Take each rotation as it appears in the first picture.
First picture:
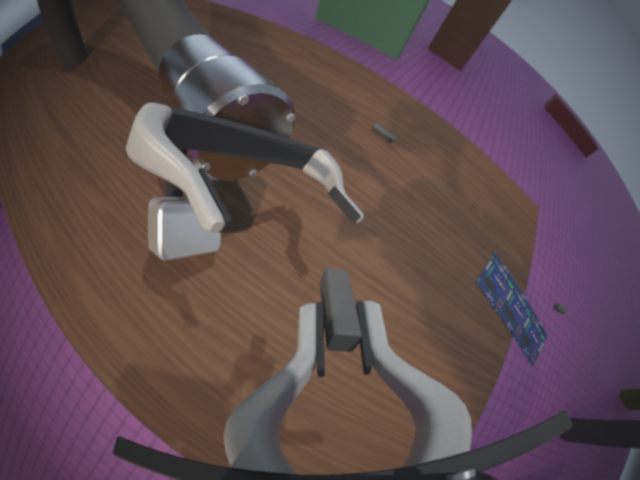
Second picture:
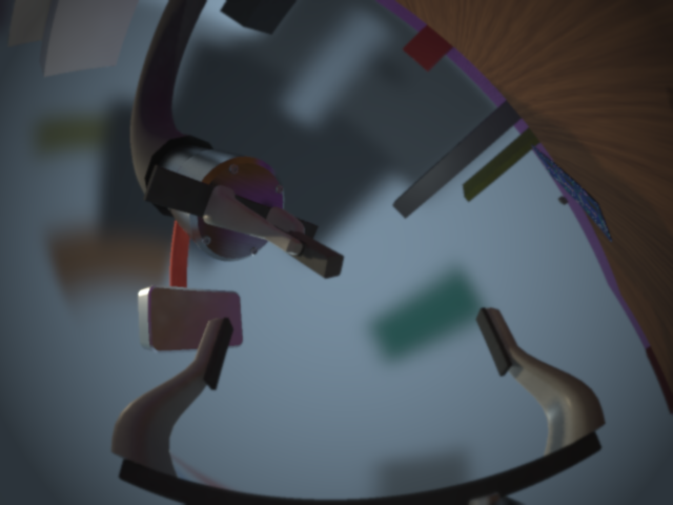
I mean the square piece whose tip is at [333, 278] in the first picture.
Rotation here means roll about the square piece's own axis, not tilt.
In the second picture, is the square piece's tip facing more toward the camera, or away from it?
toward
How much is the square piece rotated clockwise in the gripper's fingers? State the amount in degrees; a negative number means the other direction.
18.6
